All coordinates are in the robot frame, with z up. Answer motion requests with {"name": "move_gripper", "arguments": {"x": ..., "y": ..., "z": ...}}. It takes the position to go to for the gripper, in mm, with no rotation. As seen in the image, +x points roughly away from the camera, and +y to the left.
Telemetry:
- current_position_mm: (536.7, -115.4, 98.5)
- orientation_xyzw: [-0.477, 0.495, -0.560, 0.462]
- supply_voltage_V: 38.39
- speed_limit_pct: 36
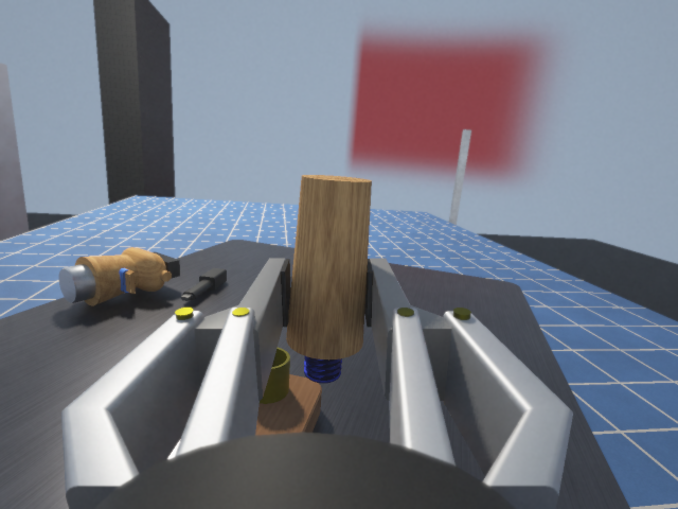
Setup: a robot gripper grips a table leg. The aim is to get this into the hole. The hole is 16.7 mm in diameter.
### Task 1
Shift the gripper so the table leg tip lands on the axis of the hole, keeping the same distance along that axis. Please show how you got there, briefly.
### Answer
Now at (536.7, -115.4, 98.5)
Move by (13.9, 23.2, 0.0)
x: 536.7 + 13.9 = 550.6
y: -115.4 + 23.2 = -92.2
z: 98.5 + 0.0 = 98.5
Final answer: {"name": "move_gripper", "arguments": {"x": 550.6, "y": -92.2, "z": 98.5}}
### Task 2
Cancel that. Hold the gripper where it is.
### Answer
{"name": "move_gripper", "arguments": {"x": 536.7, "y": -115.4, "z": 98.5}}
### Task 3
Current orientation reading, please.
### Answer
[-0.477, 0.495, -0.560, 0.462]
